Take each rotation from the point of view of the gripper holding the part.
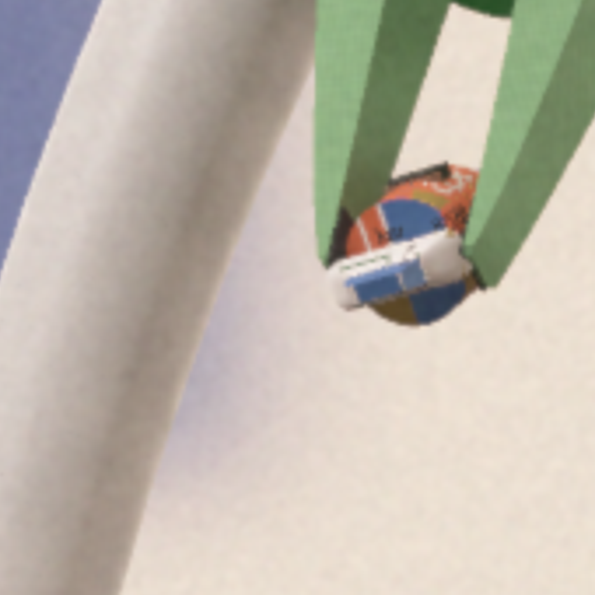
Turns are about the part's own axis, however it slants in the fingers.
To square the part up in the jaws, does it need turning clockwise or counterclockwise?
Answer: counterclockwise
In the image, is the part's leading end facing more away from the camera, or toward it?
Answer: toward
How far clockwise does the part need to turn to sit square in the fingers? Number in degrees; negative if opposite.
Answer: -11
